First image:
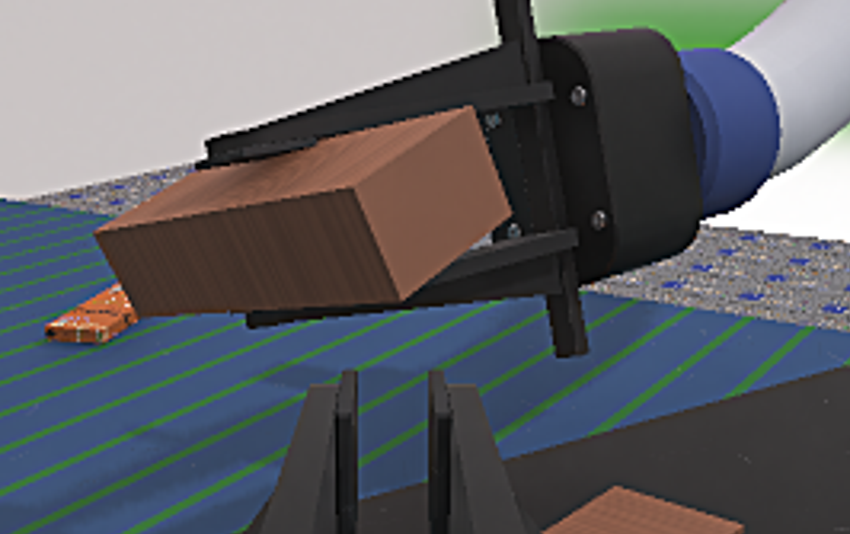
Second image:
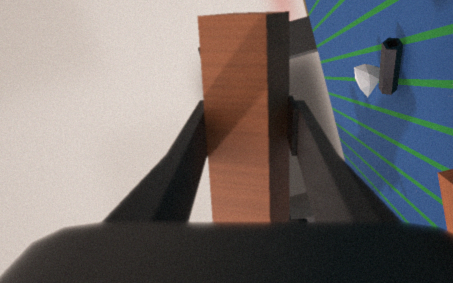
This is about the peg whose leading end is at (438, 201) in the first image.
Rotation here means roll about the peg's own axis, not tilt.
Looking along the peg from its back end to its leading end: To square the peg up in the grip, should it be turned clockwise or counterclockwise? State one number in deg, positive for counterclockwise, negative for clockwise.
17
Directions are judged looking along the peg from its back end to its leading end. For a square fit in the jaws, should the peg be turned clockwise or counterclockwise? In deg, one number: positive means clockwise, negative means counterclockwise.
-17
